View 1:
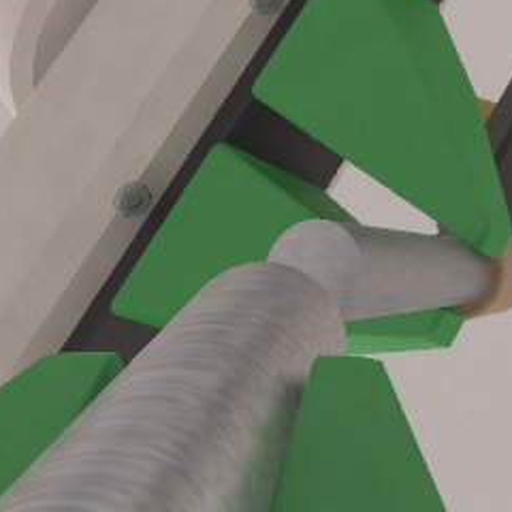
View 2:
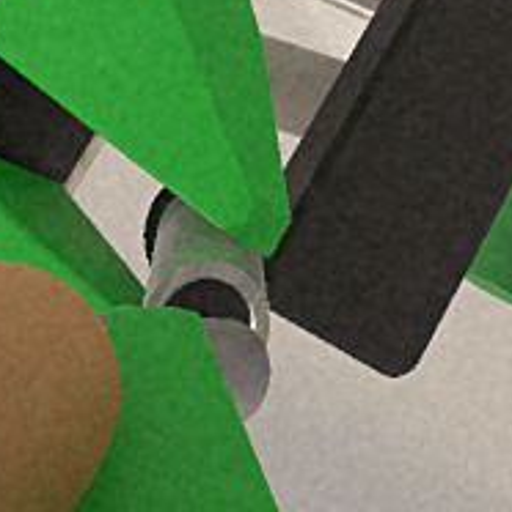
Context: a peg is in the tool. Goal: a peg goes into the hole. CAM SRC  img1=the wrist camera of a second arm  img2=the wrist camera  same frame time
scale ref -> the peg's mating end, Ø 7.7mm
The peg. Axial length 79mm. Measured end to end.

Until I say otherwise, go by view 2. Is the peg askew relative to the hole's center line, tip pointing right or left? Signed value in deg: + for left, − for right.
-10
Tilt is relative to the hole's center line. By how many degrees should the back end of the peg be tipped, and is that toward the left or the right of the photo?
10°, toward the right.
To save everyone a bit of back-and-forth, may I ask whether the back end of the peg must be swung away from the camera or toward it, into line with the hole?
Away
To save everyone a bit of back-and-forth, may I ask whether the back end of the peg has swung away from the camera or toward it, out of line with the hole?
Toward
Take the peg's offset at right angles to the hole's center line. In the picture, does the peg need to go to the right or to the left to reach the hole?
It needs to go to the left.
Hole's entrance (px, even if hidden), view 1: (261, 347)
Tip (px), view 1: (312, 271)
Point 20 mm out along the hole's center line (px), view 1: (325, 253)
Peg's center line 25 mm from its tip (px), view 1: (399, 271)
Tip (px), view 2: (220, 373)
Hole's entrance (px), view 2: (204, 328)
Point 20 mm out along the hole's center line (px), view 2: (202, 414)
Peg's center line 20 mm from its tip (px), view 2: (164, 384)
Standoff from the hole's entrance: 11.8 mm
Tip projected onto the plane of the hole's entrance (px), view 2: (220, 327)
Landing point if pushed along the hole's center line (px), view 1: (272, 330)
